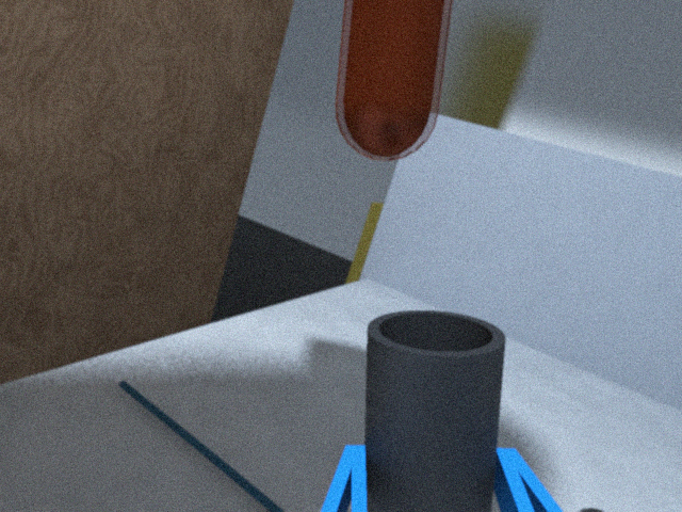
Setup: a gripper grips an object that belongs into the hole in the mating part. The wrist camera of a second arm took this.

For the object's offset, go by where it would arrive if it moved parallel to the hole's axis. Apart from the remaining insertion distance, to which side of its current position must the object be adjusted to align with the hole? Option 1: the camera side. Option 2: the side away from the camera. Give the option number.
1

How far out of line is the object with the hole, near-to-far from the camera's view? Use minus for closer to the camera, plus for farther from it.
+10.3 mm

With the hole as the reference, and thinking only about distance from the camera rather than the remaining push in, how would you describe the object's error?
Further from the camera than the target

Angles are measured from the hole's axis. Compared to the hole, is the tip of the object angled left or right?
Left.

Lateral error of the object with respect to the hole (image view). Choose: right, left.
Left

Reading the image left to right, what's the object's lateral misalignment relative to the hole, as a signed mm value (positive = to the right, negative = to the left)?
-11.2 mm

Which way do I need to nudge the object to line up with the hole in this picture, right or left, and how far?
Right, 11.2 mm

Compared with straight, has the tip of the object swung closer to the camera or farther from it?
closer

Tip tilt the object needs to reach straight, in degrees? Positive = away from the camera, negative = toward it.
+1.9°
